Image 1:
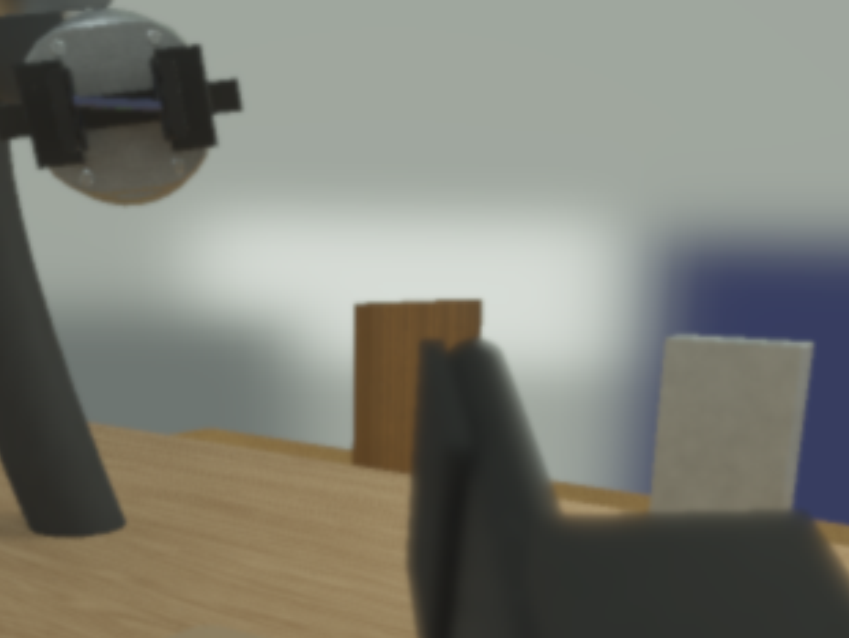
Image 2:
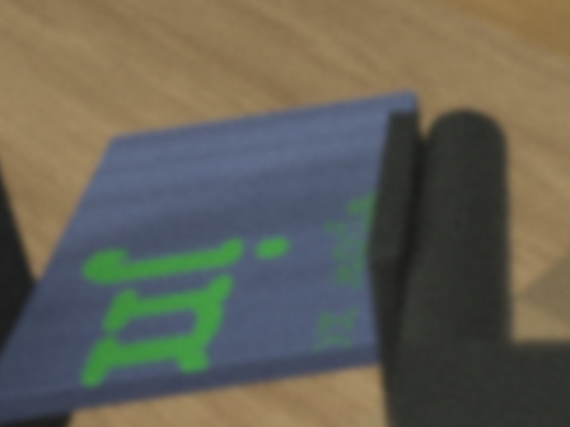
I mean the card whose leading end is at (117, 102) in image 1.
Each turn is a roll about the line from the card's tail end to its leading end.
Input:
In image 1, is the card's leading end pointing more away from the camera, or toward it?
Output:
Toward
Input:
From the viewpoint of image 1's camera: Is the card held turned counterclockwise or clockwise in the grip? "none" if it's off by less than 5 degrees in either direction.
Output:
Clockwise
